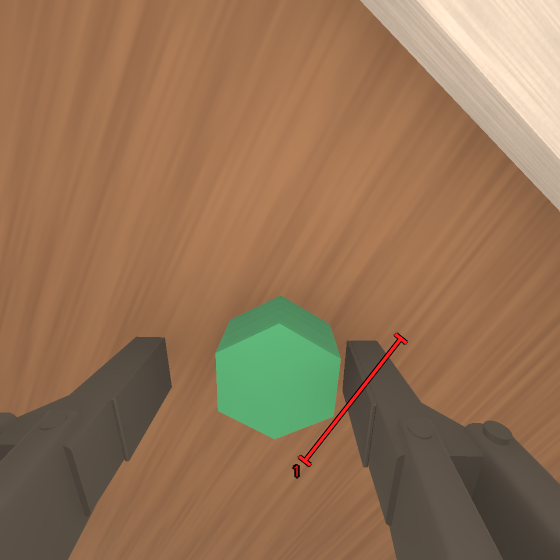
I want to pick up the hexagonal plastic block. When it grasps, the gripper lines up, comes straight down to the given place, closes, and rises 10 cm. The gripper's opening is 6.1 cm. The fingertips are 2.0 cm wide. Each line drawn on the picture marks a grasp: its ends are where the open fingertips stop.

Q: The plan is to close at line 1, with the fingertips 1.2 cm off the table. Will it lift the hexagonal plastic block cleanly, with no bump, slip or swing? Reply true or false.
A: false
